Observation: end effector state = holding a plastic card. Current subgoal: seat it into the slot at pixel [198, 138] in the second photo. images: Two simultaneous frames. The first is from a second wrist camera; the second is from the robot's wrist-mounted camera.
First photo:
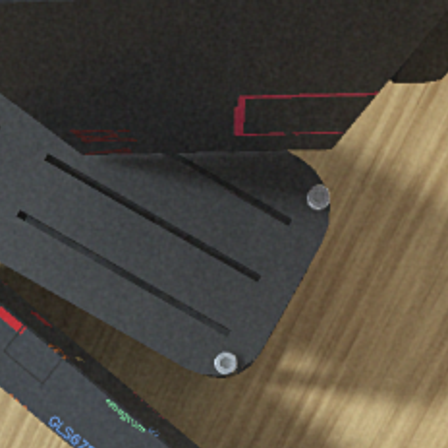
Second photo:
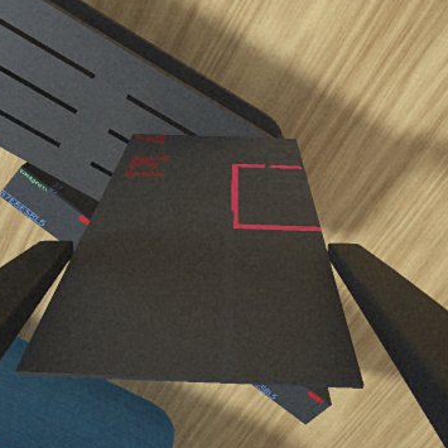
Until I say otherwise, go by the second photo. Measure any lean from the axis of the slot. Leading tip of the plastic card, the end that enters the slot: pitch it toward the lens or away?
Away
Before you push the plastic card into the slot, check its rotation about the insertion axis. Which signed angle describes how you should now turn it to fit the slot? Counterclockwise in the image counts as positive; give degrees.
-30°
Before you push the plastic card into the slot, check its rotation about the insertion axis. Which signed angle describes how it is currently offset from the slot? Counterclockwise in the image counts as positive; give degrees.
+30°
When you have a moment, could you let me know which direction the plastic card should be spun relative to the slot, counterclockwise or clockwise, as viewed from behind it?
Clockwise
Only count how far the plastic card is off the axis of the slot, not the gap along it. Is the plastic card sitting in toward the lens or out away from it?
in
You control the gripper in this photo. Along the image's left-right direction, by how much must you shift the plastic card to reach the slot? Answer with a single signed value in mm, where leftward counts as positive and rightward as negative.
+4.8 mm
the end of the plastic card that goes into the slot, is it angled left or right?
left
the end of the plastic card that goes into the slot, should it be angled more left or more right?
right
